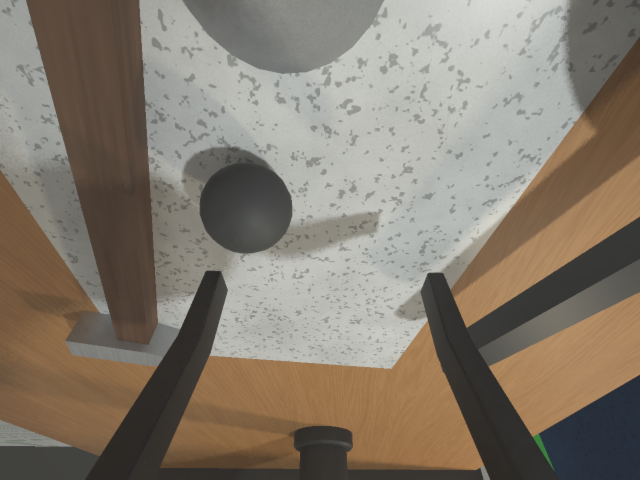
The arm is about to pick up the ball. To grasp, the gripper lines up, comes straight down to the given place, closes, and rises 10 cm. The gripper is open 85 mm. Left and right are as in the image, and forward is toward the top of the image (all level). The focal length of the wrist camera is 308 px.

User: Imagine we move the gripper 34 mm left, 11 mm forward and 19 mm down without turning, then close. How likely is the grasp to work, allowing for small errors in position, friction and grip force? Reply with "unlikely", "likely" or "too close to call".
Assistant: likely

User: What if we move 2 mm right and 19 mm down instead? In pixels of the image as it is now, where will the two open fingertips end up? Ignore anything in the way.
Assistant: (238, 249) and (419, 251)

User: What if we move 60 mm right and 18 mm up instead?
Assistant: (368, 320) and (590, 322)

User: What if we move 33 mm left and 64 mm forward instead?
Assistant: (59, 143) and (360, 144)

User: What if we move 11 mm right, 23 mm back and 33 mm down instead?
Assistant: (266, 258) and (419, 260)

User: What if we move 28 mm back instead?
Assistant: (237, 315) and (410, 317)

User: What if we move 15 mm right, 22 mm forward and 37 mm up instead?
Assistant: (229, 339) and (522, 342)

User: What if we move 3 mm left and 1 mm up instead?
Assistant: (217, 283) and (417, 285)
